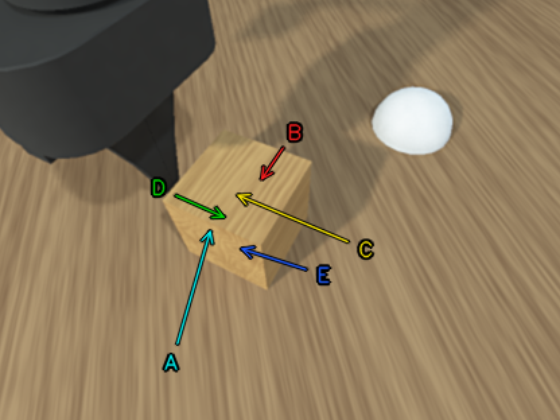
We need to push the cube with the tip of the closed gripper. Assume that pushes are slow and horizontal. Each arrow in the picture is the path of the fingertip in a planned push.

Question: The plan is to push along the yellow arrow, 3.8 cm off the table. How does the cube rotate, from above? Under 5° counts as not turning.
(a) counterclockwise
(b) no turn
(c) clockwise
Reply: b
